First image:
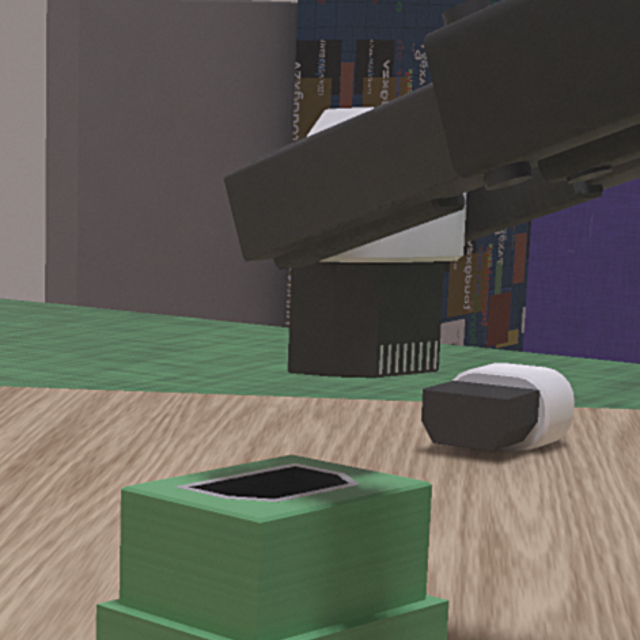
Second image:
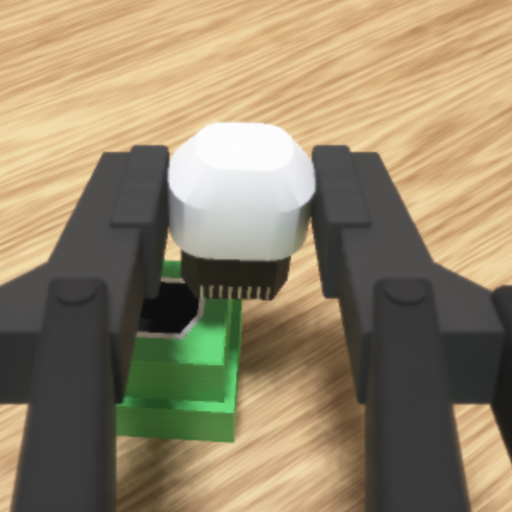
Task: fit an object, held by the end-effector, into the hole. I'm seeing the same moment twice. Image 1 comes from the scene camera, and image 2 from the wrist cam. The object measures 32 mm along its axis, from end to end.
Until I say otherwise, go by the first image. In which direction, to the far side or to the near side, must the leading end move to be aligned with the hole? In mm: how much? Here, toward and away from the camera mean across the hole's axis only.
Near side, 12.9 mm
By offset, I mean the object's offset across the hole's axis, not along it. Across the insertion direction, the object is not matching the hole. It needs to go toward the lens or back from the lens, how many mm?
Toward the lens, 12.9 mm.
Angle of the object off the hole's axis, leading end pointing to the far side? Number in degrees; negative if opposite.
-3.9
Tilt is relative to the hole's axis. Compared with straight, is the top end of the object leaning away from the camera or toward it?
Away
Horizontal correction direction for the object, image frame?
left
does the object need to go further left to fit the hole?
yes
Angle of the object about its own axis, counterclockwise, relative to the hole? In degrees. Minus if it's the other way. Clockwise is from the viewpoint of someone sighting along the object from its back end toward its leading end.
+3.6
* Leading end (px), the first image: (370, 372)
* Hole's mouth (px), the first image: (277, 483)
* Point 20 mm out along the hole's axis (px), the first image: (282, 321)
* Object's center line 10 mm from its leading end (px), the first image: (373, 292)
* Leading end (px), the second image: (234, 274)
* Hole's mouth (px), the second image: (148, 306)
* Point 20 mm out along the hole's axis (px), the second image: (138, 243)
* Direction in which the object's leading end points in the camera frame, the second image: [-0.05, 0.74, 0.67]
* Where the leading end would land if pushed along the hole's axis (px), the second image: (234, 310)
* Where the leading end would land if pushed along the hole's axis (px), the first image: (365, 465)
